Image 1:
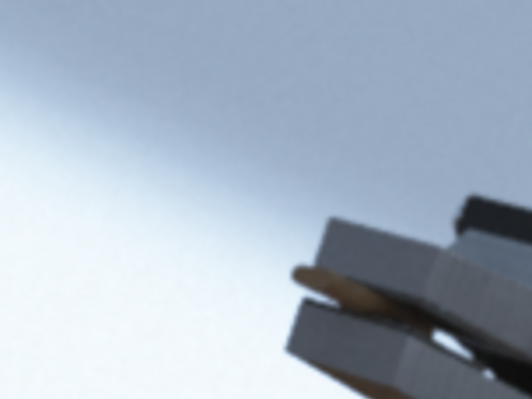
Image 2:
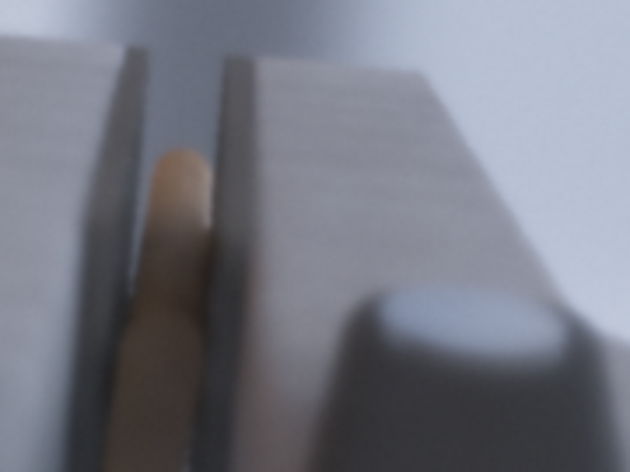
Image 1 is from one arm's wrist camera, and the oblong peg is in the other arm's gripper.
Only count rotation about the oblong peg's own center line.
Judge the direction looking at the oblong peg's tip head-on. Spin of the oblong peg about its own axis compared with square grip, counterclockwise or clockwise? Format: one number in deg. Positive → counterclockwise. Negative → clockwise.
4

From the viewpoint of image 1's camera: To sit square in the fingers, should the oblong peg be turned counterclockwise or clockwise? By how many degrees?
Clockwise, 4°
